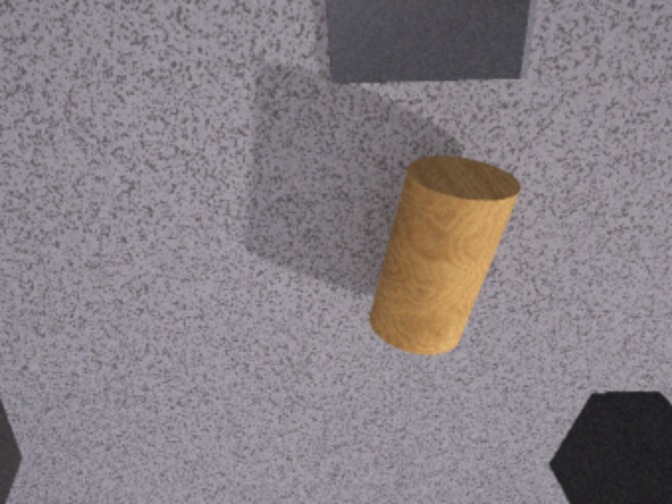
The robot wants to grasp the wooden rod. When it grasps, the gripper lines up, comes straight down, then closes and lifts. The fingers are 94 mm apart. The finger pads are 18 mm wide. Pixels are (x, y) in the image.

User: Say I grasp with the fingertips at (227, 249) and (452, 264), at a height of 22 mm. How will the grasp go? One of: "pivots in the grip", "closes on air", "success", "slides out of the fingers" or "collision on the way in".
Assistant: collision on the way in
